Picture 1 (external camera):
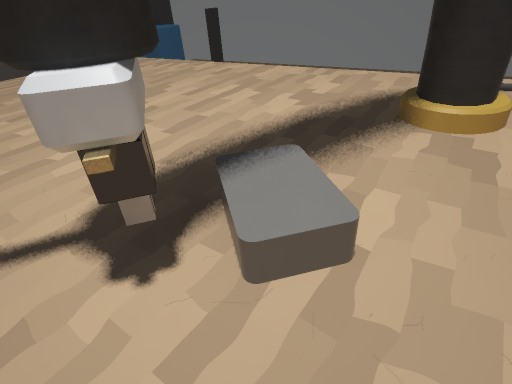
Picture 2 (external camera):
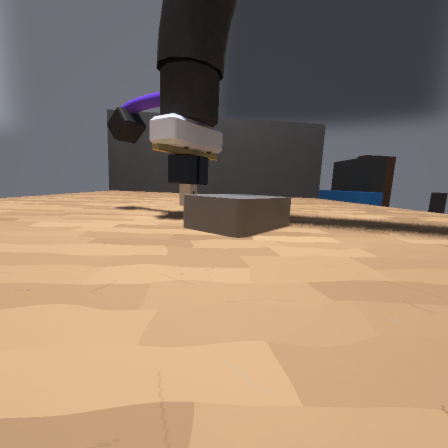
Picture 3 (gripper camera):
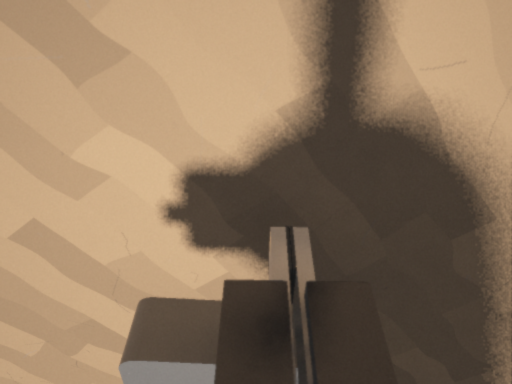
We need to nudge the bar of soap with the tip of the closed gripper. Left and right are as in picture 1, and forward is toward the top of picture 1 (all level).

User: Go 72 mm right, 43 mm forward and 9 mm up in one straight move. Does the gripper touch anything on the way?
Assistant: Yes
